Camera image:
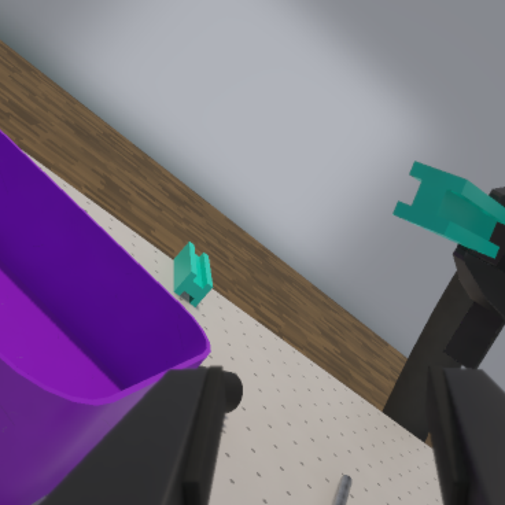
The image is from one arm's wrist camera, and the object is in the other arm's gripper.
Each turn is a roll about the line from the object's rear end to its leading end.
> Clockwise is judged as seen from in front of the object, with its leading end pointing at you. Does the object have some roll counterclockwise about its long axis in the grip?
Yes

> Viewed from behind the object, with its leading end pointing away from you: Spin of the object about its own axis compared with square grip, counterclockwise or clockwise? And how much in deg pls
Clockwise, 9°

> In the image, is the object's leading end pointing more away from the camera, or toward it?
Toward
